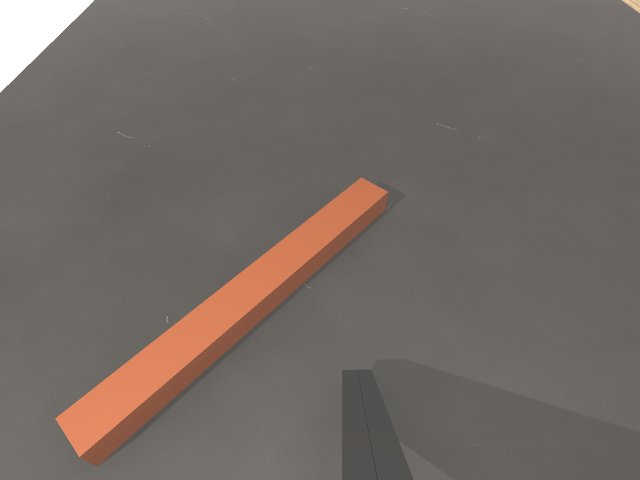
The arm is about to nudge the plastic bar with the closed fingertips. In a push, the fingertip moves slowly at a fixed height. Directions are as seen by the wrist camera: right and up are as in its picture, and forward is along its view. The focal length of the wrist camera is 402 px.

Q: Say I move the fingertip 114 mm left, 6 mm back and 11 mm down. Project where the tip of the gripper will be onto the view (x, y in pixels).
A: (19, 425)

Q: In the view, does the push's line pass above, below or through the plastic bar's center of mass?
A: Below it

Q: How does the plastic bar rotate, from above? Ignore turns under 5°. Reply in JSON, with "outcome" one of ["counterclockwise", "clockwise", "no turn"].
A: {"outcome": "clockwise"}

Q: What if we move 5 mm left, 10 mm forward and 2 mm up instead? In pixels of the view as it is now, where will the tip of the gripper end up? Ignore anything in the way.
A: (340, 372)
